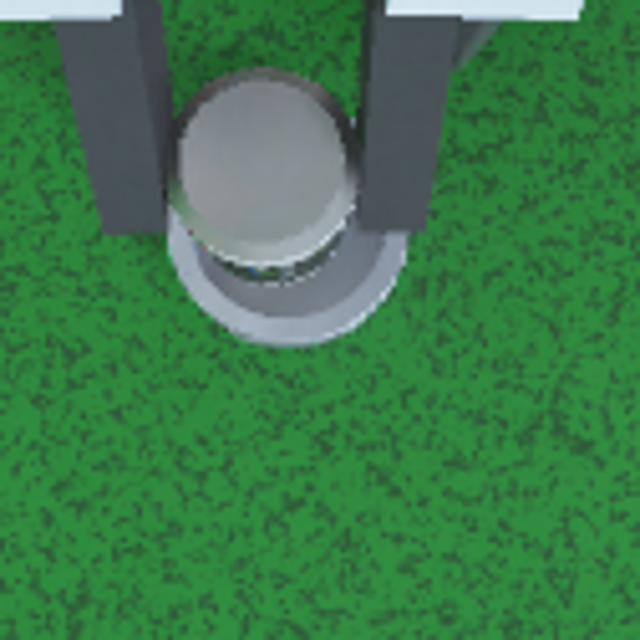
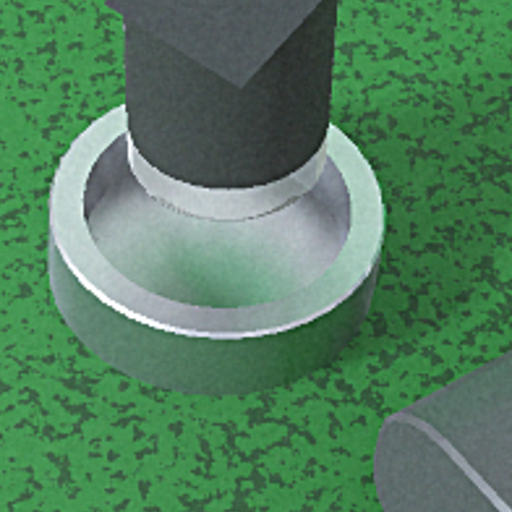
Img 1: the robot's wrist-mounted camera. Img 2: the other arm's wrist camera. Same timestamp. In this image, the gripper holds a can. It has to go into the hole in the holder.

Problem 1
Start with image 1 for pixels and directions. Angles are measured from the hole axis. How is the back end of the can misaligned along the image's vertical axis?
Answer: Tilted down
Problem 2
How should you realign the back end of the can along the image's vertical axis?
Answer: Tilt it up
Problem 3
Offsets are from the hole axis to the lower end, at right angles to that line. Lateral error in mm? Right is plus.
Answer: -2.2 mm
